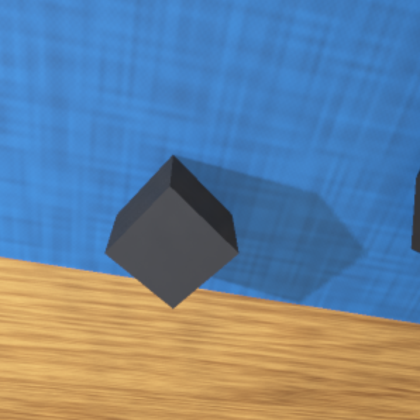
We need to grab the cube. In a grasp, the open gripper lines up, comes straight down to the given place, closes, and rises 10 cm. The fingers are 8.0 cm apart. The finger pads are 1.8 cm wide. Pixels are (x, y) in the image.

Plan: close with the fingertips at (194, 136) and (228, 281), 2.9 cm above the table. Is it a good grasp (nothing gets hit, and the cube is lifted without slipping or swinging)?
No.
